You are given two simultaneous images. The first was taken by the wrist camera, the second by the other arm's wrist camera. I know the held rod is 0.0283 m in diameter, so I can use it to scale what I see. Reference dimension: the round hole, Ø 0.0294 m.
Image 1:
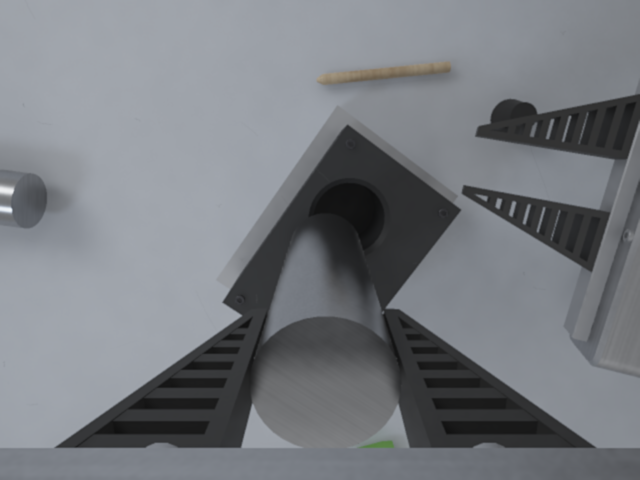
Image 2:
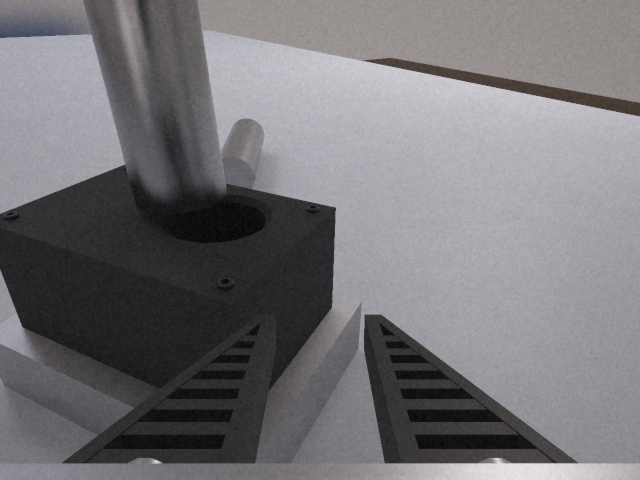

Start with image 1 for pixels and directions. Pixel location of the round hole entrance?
x=349, y=219

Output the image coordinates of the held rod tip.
x=325, y=247

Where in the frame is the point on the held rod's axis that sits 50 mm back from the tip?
x=325, y=293

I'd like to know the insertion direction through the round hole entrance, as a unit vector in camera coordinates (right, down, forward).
[-0.02, -0.19, 0.98]

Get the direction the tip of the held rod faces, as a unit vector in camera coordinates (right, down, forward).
[0.00, -0.25, 0.97]

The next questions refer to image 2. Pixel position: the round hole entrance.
x=217, y=216

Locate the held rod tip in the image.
x=182, y=195

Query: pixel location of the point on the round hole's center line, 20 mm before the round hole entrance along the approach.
x=211, y=153

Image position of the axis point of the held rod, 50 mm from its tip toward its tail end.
x=146, y=22

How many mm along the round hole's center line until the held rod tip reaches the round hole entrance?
3.2 mm

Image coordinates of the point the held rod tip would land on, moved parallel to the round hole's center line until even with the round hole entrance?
x=183, y=204

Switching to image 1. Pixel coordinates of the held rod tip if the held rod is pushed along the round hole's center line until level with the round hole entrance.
x=325, y=246

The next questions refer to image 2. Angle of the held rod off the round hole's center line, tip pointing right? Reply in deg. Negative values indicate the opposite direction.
+3

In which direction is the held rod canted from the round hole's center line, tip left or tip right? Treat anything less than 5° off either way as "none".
none

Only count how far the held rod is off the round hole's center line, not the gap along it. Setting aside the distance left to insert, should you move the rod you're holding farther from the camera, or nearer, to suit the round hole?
Nearer

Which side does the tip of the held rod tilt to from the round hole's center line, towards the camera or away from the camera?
towards

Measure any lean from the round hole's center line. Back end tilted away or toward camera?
away

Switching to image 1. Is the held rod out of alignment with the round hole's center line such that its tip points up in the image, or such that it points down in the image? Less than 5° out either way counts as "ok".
ok

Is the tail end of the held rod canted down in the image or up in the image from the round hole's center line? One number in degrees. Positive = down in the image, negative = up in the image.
+3
